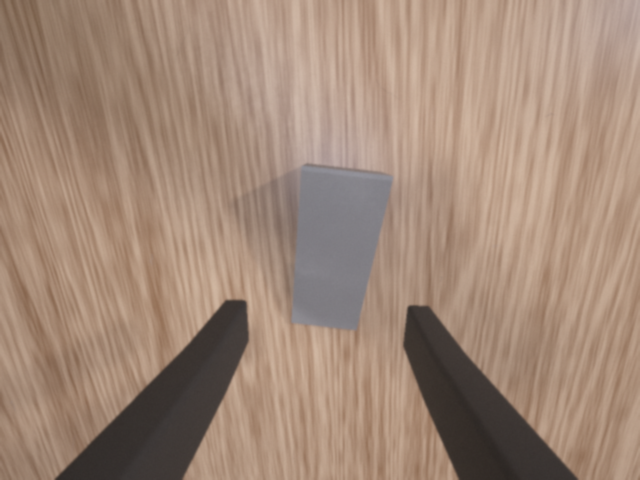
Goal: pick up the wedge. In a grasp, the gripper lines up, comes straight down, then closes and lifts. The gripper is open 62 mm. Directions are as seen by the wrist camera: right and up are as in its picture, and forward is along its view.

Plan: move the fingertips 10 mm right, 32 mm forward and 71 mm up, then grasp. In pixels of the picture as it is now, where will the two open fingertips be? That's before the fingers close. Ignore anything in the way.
[283, 163] and [407, 166]

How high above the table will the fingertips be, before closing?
8 mm

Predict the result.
It's held firmly, and lifts cleanly.

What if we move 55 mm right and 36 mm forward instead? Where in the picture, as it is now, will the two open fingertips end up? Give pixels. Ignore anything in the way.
[371, 303] and [493, 307]

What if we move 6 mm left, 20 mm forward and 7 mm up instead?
[244, 294] and [378, 298]
